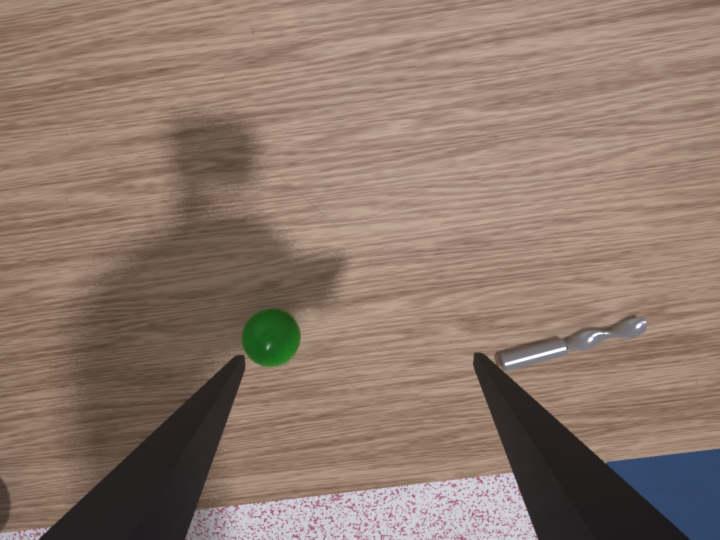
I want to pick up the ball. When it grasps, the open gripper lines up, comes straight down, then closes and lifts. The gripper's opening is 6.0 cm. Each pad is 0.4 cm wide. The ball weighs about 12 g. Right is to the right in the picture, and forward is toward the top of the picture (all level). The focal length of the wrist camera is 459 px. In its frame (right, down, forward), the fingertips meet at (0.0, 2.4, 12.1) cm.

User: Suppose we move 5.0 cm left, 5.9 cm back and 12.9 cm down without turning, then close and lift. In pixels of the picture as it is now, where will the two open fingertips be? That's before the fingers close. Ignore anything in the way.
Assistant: (218, 338) and (324, 337)

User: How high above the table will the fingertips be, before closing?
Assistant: 2.0 cm

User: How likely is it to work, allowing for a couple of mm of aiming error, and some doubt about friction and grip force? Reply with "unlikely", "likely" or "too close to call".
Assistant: likely

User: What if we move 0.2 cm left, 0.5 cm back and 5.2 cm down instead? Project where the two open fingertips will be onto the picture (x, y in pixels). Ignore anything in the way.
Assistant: (273, 302) and (433, 301)

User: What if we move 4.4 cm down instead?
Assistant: (273, 297) and (443, 296)

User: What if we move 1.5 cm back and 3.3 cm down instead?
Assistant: (271, 350) and (446, 348)
